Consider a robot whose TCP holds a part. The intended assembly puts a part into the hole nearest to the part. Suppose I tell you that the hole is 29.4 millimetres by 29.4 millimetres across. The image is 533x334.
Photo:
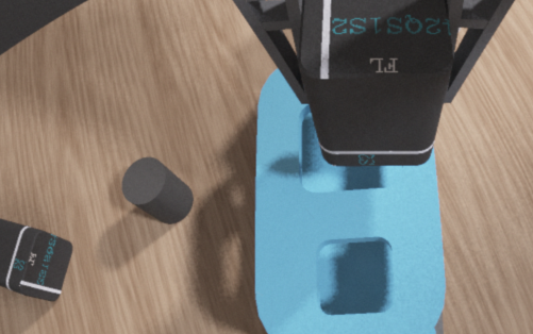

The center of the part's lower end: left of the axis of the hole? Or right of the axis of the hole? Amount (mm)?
right, 8 mm

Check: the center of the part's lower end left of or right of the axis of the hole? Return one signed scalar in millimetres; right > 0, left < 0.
8

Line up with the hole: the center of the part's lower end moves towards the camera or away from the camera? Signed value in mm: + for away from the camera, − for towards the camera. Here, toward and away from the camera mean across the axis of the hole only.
4

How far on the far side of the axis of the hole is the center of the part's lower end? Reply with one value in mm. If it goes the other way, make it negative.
-4

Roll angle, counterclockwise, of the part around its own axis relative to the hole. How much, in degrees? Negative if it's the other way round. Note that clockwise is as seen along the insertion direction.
-3

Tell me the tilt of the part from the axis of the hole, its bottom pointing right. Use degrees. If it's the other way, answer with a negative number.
-3

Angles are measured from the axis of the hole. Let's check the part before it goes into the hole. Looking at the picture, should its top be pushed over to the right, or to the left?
Left

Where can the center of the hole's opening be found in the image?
x=349, y=142

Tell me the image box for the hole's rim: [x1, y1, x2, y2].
[298, 95, 404, 194]

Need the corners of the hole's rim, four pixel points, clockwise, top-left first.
x=298, y=103, x=396, y=95, x=404, y=186, x=298, y=194

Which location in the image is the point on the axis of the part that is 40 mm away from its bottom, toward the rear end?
x=375, y=17

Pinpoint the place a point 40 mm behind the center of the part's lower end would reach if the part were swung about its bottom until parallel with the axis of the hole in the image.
x=364, y=17

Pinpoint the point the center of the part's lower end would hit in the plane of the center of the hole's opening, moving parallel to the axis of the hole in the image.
x=379, y=149
